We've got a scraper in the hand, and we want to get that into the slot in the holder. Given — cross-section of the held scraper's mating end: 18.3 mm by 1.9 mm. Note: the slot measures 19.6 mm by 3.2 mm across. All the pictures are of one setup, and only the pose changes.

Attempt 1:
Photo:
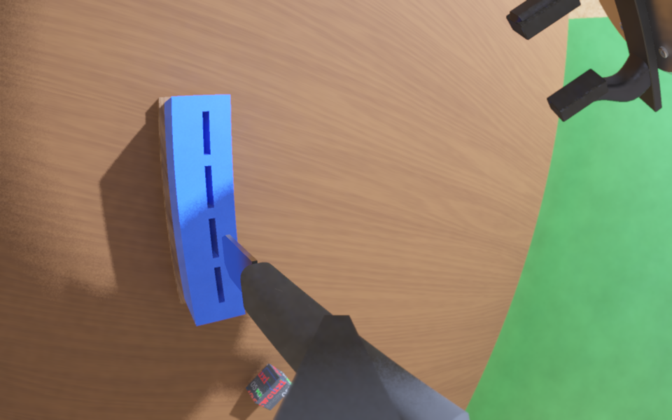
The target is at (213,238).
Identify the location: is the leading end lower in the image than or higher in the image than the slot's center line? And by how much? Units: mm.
0.0 mm
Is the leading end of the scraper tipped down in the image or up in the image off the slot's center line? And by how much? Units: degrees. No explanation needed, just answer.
0°
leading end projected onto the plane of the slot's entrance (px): (213,238)

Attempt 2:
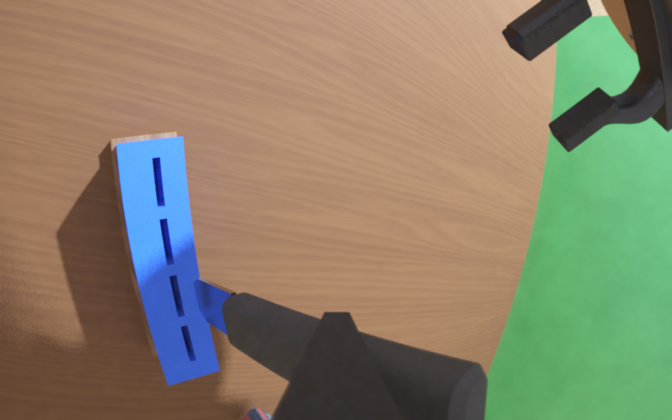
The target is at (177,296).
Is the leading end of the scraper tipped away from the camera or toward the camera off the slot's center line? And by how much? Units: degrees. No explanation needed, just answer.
away, 6°
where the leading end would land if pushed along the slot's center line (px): (194,291)

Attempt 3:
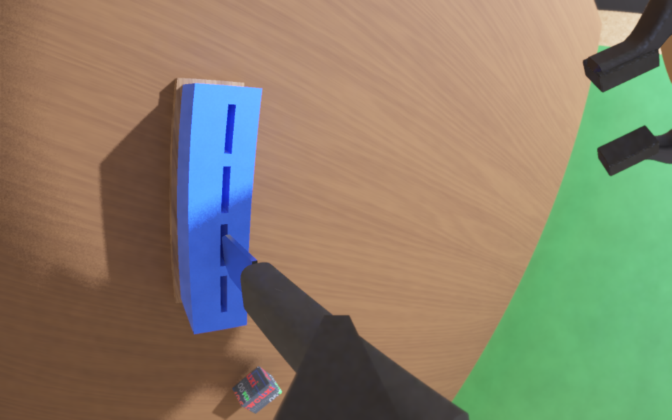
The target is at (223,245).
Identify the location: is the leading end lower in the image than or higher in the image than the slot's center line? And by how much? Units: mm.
lower, 1.7 mm
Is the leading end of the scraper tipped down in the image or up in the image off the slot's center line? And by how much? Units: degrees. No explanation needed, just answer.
down, 6°
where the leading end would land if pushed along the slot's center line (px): (223,249)

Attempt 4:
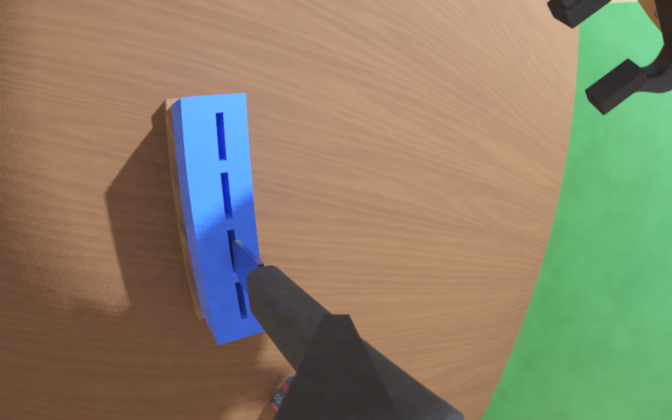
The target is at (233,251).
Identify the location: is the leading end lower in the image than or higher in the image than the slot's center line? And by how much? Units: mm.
lower, 1.7 mm
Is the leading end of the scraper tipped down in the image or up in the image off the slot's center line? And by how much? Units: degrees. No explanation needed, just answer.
down, 1°
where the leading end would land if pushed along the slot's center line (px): (233,255)

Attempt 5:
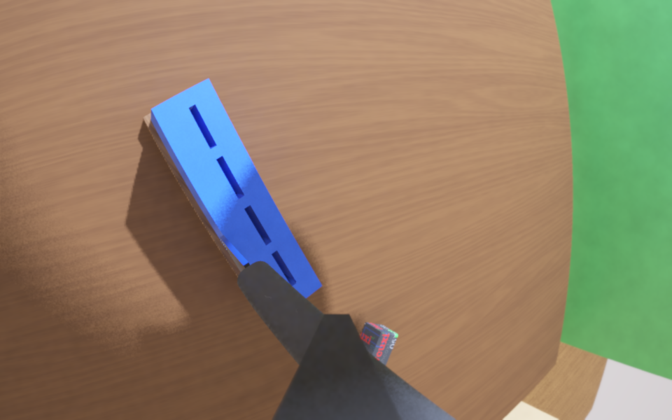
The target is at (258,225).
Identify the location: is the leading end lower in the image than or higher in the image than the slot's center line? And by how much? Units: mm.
lower, 8.2 mm
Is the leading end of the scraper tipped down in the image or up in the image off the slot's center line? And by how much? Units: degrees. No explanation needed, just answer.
up, 6°
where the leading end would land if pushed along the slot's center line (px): (226,247)

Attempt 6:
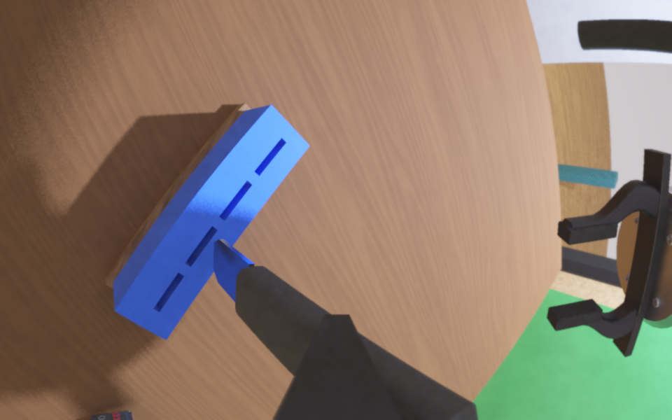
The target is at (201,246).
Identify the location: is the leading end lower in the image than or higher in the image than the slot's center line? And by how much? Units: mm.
lower, 4.2 mm
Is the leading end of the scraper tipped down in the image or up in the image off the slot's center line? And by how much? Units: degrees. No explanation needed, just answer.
up, 1°
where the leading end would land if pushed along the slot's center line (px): (213,254)

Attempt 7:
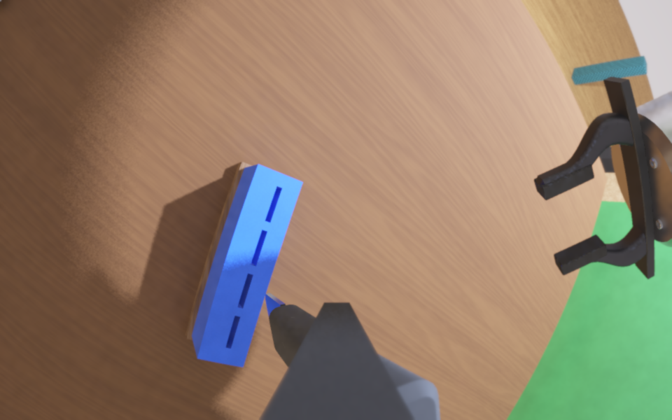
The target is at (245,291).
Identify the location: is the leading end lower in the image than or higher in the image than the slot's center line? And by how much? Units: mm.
lower, 1.1 mm
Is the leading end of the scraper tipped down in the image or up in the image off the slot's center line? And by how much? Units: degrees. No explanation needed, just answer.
down, 9°
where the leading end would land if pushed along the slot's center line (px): (252,292)

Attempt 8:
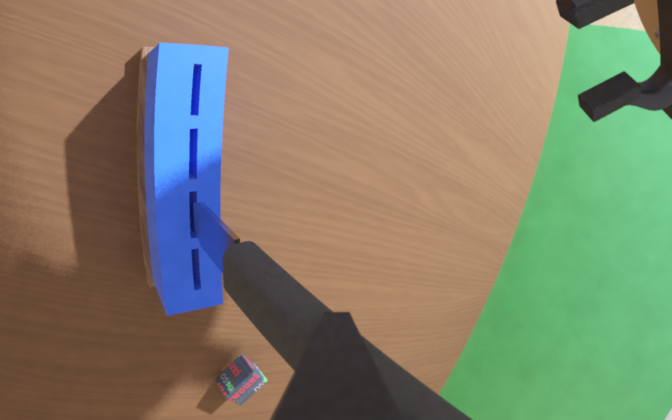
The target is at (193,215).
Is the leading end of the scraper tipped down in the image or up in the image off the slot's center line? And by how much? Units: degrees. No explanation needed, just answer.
up, 6°
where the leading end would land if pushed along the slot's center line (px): (193,215)
